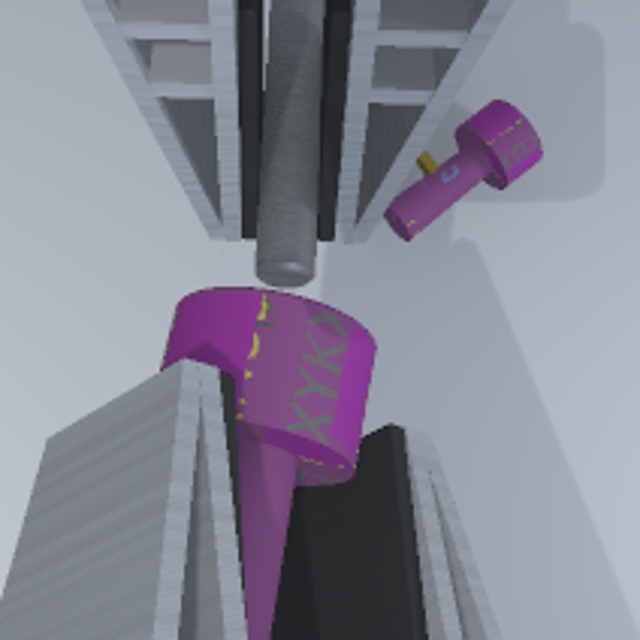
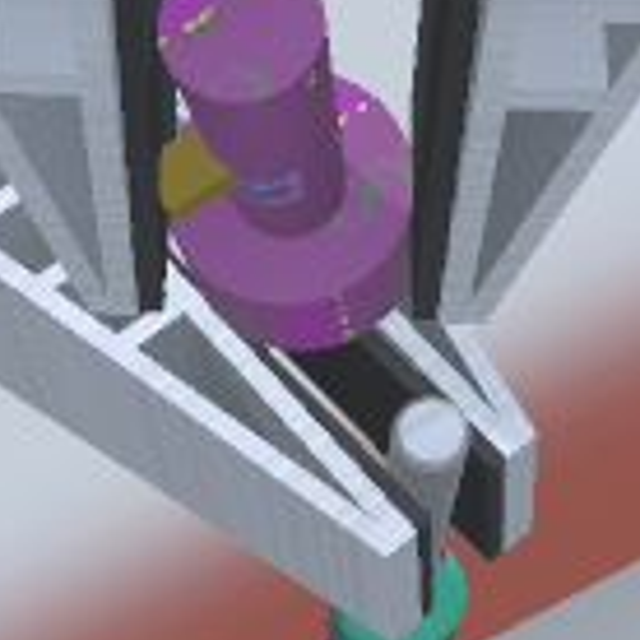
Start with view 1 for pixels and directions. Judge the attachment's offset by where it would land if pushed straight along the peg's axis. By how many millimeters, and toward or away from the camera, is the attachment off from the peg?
14.3 mm toward the camera.

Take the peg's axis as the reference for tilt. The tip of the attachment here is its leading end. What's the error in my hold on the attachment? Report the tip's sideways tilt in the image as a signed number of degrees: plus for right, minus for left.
9°
